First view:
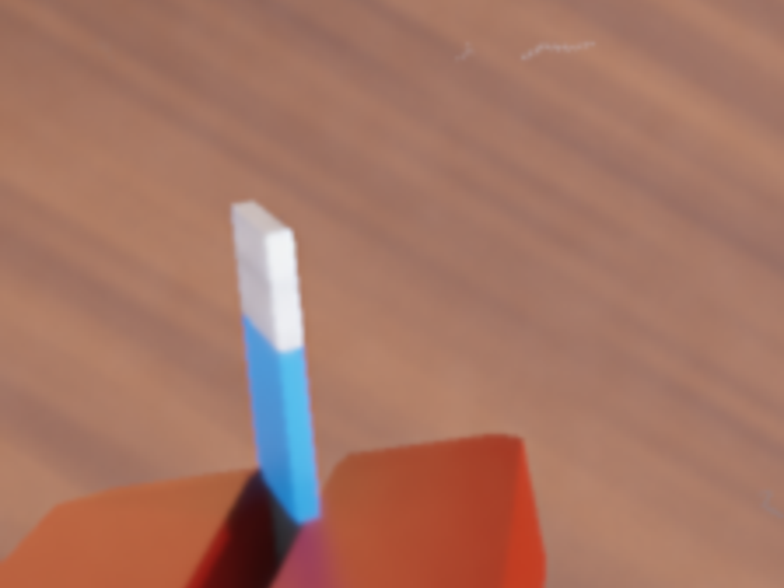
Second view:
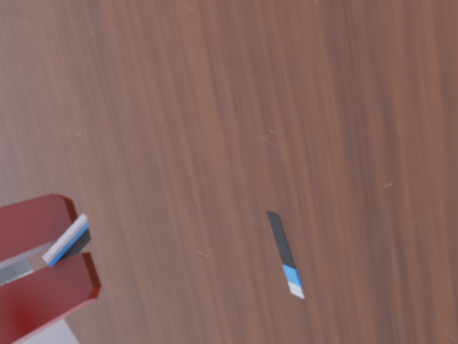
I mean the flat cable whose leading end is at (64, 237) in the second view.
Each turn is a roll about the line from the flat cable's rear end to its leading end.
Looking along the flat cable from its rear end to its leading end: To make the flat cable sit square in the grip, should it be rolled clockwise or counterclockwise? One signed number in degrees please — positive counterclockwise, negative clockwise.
+26.7

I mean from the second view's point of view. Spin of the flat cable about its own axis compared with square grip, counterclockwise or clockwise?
counterclockwise

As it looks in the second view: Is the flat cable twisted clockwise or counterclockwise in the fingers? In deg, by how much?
26.7° counterclockwise
